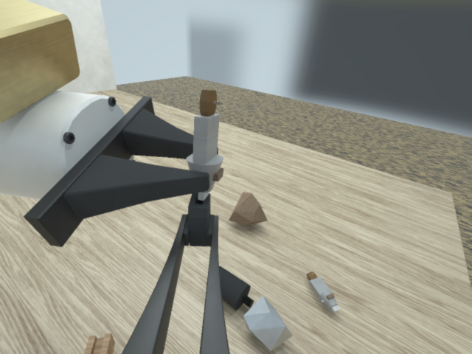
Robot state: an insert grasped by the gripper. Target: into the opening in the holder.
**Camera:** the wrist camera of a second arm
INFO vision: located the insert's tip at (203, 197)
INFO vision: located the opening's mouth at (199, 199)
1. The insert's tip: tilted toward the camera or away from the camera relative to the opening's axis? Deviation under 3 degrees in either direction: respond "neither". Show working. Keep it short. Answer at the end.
If it were straight, the insert would be seen about 59° from end-on
It's seen about 63° from end-on
Its back end leans 63 - 59 = 4° away from the camera, so its tip points toward the camera
So: toward

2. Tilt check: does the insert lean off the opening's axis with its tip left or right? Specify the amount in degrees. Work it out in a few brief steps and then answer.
Tip at (203, 197)
50 mm back along its center line: (208, 99)
If it were straight, that would be at (202, 100)
The difference has a component of 6.1 px right
At about 2.24 px/mm, that's 6.1 / 2.24 = 2.7 mm
Its back end leans asin(2.7 / 50) = 3° that way, so its tip points left
So: 3 degrees left
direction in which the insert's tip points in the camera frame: [-0.10, 0.92, 0.38]

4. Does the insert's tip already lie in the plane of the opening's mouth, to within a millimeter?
yes
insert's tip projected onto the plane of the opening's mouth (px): (203, 197)
